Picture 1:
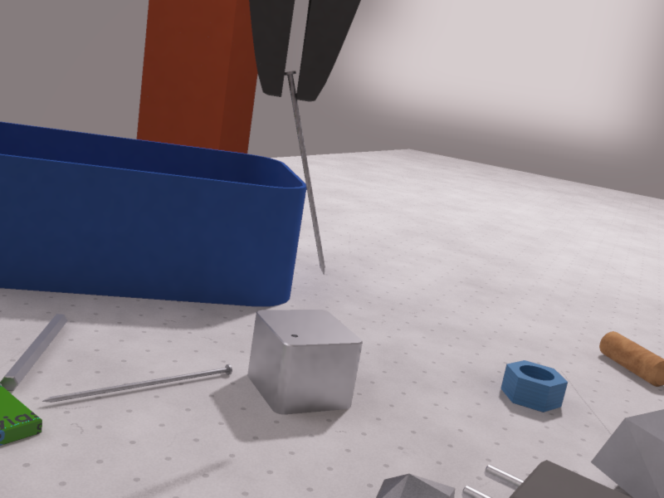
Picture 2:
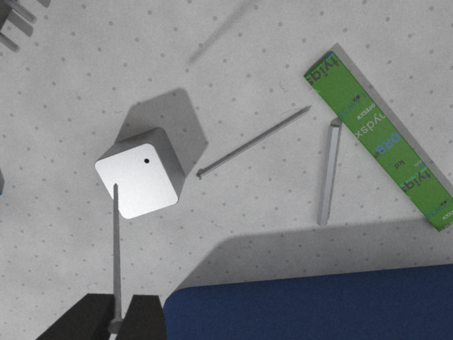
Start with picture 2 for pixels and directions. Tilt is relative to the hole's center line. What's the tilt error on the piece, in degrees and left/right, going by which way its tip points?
18° left
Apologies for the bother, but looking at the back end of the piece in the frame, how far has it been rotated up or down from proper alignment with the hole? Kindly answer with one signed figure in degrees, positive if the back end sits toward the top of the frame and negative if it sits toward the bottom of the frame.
-4°
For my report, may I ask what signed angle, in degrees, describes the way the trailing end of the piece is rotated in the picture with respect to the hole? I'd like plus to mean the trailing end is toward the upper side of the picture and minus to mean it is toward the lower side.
-4°
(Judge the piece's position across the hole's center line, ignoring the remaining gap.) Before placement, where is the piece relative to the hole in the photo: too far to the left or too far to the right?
It's too far to the left.
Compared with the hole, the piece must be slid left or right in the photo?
Right
